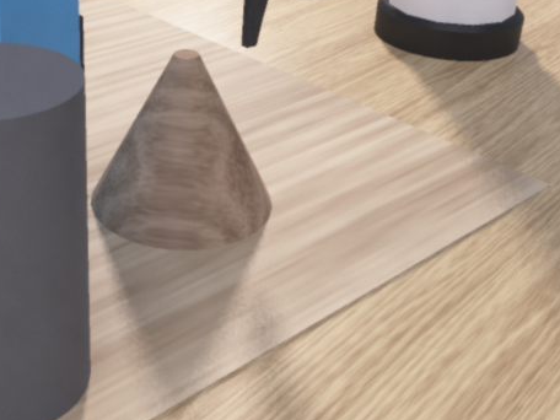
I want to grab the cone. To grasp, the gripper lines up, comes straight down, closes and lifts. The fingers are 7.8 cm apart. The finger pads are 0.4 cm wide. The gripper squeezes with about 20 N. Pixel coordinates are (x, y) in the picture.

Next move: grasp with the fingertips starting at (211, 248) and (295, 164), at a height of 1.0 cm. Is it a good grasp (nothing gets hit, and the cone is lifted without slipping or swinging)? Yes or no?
No
